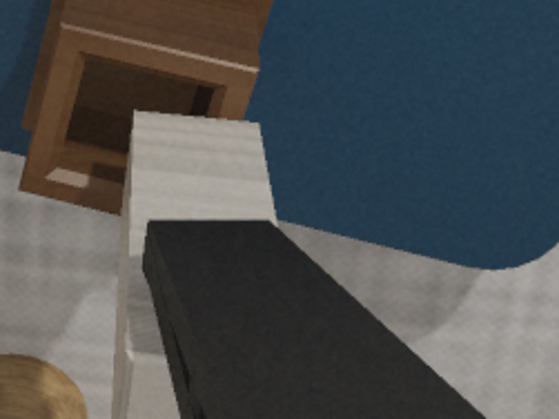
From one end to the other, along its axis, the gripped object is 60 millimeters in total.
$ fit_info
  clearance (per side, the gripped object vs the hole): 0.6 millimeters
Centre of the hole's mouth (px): (133, 133)
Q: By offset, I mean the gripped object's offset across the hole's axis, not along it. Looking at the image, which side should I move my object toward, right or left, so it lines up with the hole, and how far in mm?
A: Left, 7 mm
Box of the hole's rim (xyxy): [56, 62, 214, 203]
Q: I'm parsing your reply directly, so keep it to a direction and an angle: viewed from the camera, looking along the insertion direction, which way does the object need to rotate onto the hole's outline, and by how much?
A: clockwise 8.0°
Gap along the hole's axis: 1 mm
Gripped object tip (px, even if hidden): (187, 169)
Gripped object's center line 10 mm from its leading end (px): (189, 202)
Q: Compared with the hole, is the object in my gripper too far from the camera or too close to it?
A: It's too far from the camera.
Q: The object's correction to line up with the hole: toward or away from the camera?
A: Toward
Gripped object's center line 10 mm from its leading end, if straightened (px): (185, 206)
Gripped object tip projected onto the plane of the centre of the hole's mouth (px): (187, 166)
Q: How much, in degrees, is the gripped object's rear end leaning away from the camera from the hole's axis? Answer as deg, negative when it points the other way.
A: -3.7
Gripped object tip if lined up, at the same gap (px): (132, 136)
